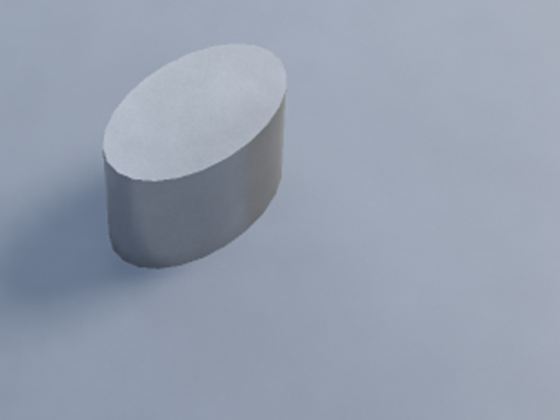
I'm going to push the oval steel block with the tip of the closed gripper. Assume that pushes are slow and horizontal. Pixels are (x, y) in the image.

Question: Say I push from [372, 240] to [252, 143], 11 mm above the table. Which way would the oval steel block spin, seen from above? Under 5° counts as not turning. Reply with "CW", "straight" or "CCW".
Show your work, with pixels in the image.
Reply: In the image, it goes mostly left.
The center of mass is at [197, 154]. Projected to the push's height, it's at [197, 172].
The push's line passes above the center of mass.
Pushing left, above the center of mass, turns it counterclockwise.
Answer: CCW
